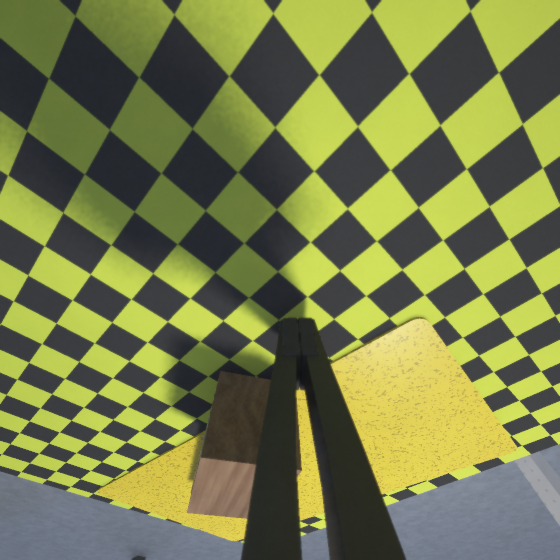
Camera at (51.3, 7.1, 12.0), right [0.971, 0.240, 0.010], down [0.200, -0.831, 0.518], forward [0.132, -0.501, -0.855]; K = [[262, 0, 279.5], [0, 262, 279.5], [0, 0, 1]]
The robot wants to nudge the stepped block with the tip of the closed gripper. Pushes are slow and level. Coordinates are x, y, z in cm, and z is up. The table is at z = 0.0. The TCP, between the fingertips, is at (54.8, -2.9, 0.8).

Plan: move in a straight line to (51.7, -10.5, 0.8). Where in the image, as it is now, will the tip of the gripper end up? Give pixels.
(224, 405)

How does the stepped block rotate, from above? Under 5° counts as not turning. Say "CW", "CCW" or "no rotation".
CCW

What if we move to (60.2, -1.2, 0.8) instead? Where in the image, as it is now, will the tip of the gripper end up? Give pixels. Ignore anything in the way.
(395, 330)

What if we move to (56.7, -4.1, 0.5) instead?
(319, 351)
